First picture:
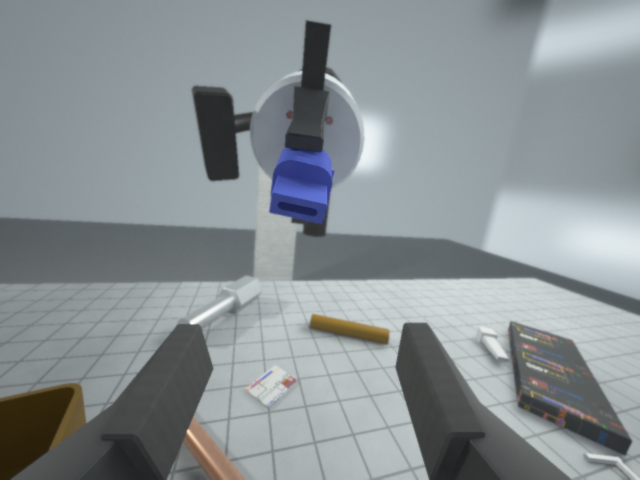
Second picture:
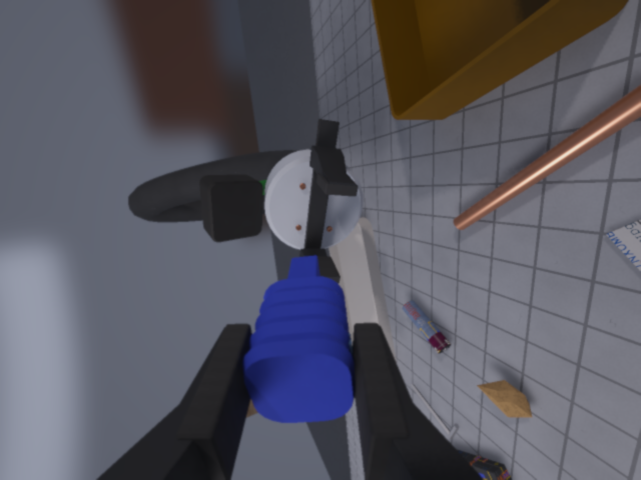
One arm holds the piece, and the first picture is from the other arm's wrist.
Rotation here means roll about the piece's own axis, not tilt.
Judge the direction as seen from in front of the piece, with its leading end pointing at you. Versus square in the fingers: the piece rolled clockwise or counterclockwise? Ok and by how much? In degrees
clockwise, 6°

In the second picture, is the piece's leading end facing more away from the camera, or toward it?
away

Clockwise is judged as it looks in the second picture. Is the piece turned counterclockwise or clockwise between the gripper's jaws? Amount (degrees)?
counterclockwise, 6°

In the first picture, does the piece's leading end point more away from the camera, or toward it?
toward
